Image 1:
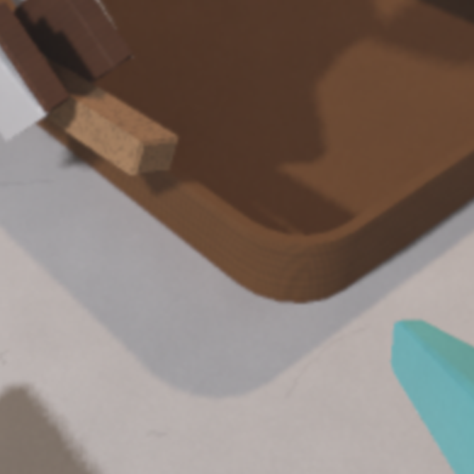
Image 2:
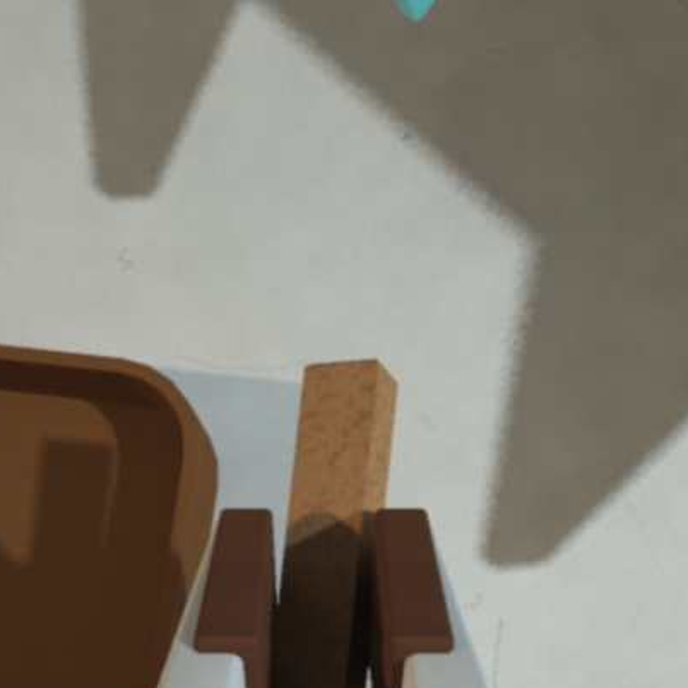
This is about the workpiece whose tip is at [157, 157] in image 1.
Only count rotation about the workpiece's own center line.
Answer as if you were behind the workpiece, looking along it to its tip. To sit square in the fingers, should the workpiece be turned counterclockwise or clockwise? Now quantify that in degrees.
25 degrees clockwise
